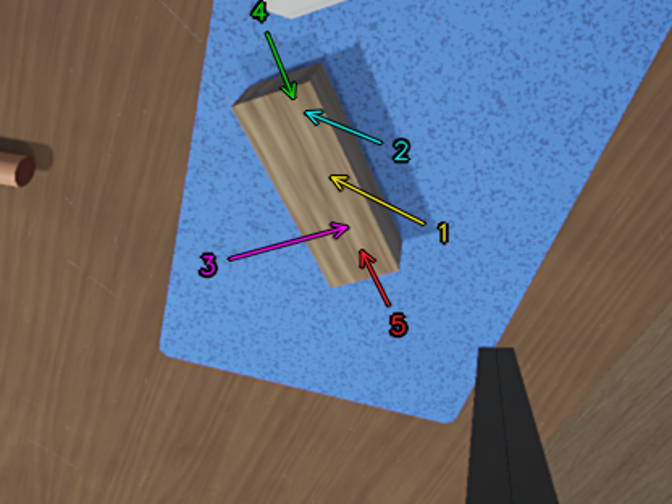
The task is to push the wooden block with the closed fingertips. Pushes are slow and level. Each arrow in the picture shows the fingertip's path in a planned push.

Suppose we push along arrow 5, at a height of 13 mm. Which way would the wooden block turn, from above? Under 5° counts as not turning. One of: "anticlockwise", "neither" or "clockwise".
neither
